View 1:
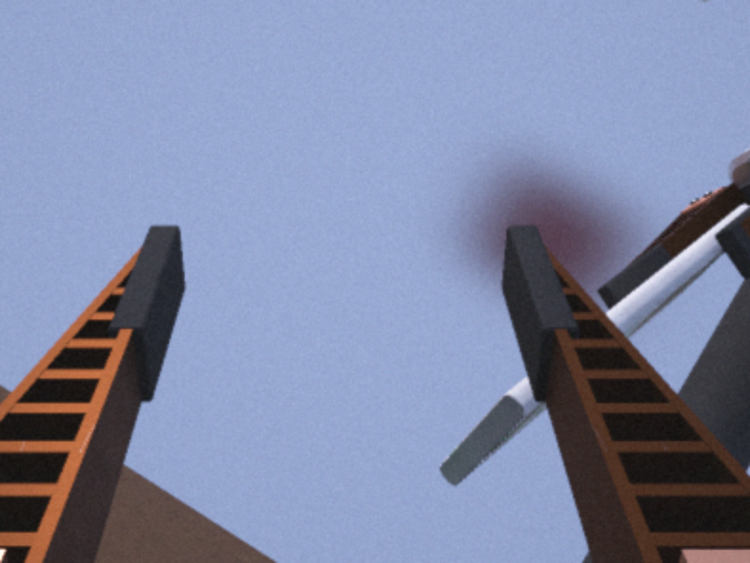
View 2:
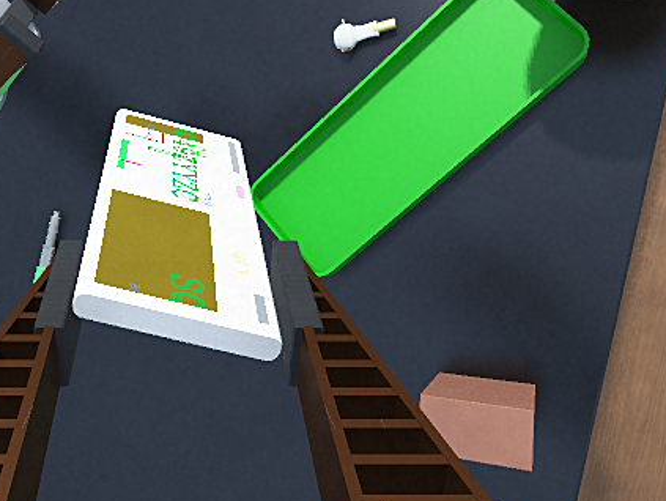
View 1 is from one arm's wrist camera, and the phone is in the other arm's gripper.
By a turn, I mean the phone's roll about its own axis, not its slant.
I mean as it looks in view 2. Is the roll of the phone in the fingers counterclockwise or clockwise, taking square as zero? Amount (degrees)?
16.0° clockwise
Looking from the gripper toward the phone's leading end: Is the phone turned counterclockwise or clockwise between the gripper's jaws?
clockwise
